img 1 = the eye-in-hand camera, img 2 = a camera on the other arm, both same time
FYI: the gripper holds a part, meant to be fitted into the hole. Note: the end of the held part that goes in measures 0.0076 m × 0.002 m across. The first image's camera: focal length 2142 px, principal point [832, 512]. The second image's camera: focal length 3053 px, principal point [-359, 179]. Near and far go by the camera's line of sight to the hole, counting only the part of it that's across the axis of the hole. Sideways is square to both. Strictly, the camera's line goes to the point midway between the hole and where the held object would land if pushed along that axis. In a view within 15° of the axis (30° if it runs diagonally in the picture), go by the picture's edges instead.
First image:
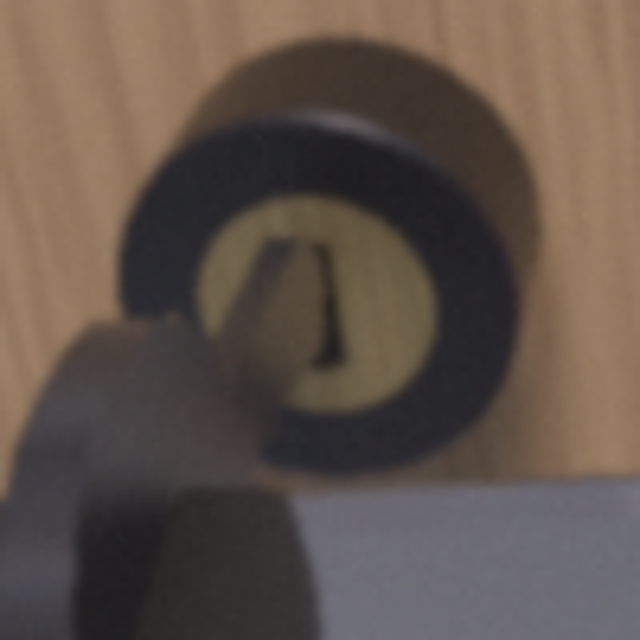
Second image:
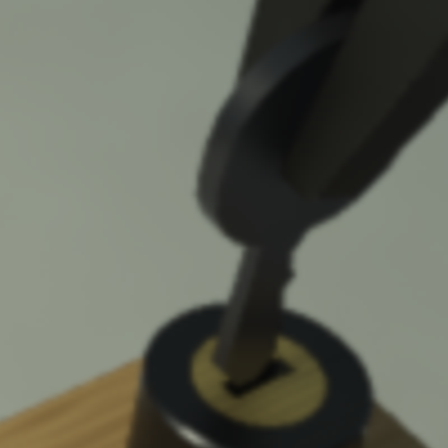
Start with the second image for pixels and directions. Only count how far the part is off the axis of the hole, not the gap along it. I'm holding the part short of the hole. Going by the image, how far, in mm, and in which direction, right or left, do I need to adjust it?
1.9 mm, right
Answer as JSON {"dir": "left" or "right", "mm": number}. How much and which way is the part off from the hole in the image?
{"dir": "left", "mm": 1.9}
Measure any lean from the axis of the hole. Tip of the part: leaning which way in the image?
Left
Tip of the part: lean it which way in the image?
Right
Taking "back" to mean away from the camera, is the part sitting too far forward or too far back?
too far forward
